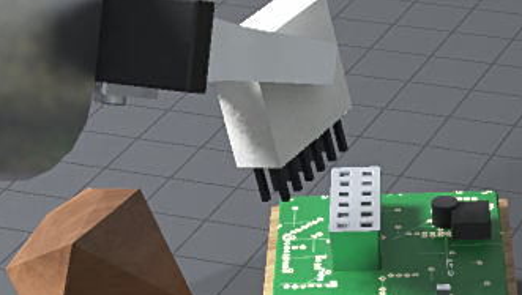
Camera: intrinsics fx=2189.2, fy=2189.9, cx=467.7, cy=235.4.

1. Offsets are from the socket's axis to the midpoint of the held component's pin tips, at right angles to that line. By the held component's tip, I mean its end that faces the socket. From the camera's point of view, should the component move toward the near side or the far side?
Toward the far side.

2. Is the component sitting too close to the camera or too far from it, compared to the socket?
Too close

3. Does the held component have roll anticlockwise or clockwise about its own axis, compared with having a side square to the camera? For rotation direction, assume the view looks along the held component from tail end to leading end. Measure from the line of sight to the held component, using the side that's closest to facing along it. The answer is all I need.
Clockwise

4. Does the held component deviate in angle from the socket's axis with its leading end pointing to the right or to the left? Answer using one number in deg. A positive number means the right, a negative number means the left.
10.5

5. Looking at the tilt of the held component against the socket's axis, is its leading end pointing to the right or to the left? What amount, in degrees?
Right, 10.5°

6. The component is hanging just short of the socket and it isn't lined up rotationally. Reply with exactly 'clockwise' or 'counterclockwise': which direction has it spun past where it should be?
clockwise

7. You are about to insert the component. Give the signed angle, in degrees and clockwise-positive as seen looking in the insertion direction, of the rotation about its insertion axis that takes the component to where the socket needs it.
-28.2°

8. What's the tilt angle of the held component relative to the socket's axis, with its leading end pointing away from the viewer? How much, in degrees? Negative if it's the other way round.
-4.9

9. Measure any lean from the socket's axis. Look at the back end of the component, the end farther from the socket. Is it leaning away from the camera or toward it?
Away
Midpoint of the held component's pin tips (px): (305, 175)
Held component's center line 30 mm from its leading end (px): (273, 48)
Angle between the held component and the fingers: 64.2°
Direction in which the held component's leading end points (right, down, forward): [0.20, 0.89, 0.40]
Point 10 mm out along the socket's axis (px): (353, 158)
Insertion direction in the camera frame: [0.01, 0.88, 0.47]
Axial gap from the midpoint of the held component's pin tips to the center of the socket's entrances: 10.5 mm
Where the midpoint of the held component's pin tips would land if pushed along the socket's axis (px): (308, 217)
